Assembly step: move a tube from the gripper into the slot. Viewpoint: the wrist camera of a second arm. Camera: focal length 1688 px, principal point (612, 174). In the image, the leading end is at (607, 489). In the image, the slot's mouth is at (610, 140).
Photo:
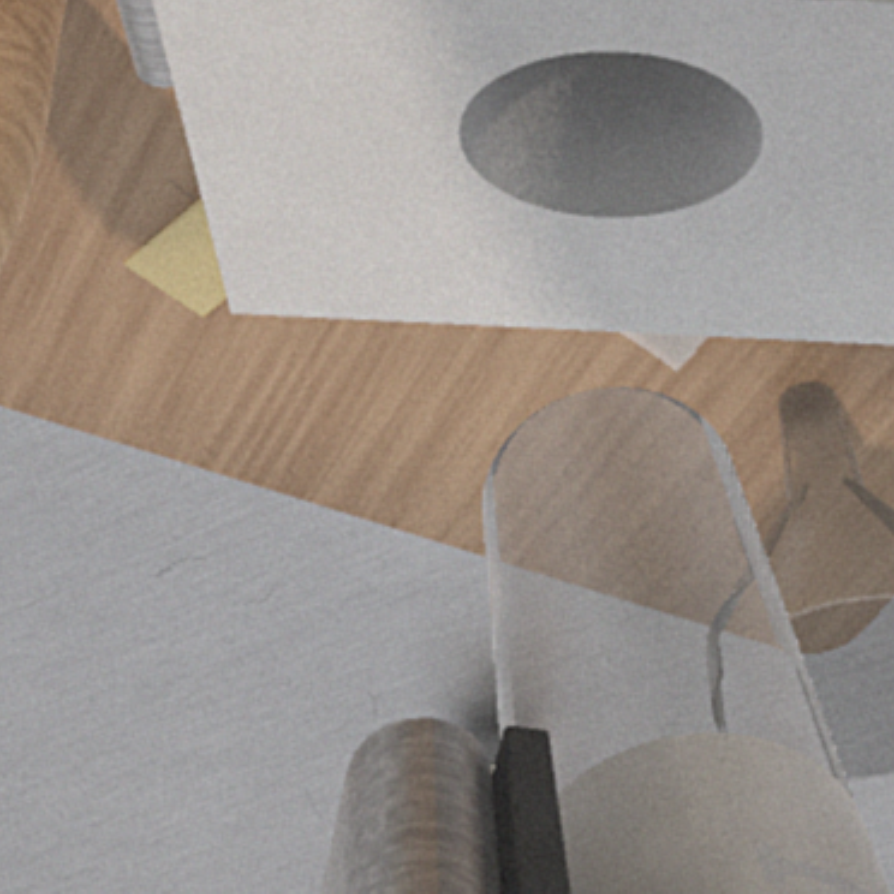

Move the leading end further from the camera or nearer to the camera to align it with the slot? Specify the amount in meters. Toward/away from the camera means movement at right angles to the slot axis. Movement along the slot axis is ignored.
0.0017 m nearer

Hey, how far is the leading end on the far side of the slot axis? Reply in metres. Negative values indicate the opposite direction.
0.0017

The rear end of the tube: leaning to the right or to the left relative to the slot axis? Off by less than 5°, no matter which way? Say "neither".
Right

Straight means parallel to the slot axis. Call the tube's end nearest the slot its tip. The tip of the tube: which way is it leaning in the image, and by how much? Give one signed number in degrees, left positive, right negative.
6.9°

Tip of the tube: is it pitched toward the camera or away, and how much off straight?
Away, 38.1°

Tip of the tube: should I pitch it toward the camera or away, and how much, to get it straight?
Toward, 38.1°

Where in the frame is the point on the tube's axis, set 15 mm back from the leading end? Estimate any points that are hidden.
(658, 722)

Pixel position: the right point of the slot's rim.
(762, 143)

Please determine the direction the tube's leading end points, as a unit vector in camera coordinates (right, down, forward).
[-0.11, -0.34, 0.93]

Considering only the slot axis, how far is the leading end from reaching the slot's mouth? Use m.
0.0162 m

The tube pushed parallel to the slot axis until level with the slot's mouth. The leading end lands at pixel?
(613, 160)

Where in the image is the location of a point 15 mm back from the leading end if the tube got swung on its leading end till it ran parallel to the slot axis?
(601, 874)

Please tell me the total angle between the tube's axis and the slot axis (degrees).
38.6
